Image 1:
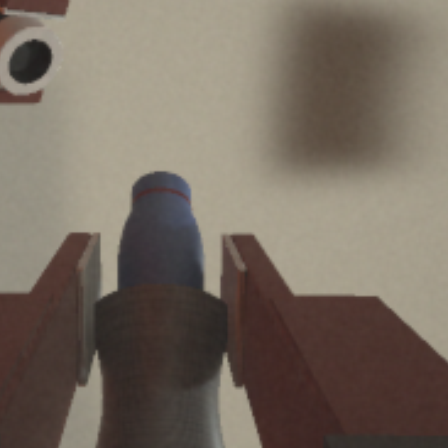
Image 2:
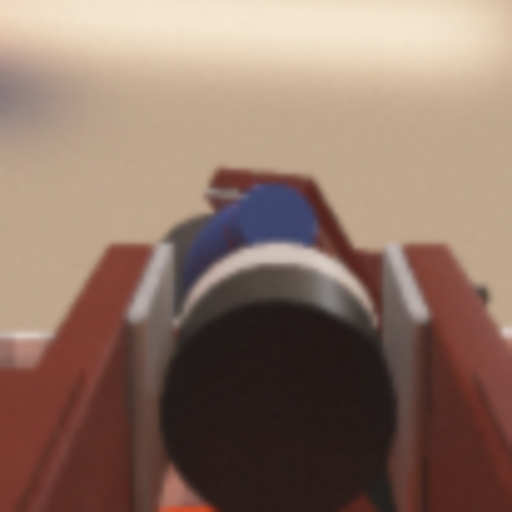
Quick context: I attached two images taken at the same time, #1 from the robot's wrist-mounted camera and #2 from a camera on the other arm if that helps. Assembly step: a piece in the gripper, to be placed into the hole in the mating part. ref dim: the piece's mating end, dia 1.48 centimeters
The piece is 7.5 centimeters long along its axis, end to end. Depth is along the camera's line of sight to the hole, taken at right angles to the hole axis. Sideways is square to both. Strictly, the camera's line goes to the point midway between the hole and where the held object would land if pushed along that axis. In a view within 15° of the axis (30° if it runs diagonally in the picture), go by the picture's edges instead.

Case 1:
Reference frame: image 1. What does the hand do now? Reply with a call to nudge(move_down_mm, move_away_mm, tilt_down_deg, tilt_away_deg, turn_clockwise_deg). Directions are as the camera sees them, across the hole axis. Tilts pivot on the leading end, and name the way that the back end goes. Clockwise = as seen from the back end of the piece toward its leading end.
nudge(0.0, 0.0, -33, 18, 0)
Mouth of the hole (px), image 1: (30, 62)
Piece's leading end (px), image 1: (161, 190)
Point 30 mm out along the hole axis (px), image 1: (81, 112)
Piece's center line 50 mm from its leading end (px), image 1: (160, 384)
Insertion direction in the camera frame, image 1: [-0.59, -0.59, 0.55]
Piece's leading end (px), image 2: (278, 221)
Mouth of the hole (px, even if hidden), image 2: (278, 340)
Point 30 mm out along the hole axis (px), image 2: (278, 276)
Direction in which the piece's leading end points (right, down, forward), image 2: [0.30, -0.41, -0.86]
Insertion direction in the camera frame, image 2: [0.00, 0.14, -0.99]
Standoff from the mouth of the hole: 68 mm
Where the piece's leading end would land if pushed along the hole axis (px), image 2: (278, 340)
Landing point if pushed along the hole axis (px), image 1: (30, 62)
